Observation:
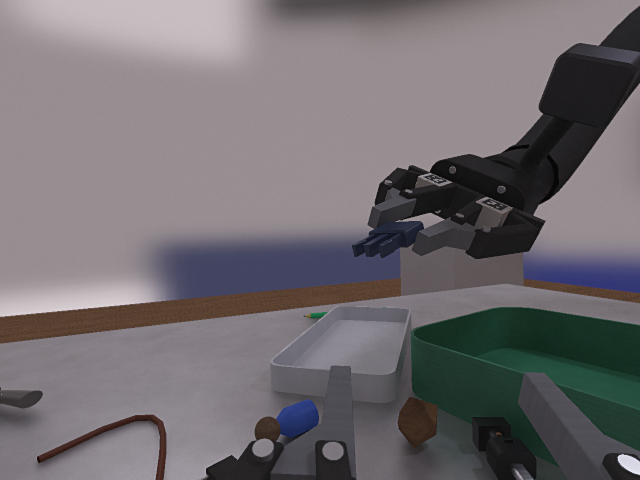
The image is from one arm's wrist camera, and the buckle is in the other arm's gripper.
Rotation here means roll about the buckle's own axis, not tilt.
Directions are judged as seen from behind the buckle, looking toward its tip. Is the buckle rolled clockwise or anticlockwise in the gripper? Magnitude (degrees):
28 deg clockwise
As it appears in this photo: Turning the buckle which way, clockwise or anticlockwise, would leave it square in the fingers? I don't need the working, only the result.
Clockwise
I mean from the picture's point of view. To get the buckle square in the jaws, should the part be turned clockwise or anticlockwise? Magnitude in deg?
28 deg clockwise
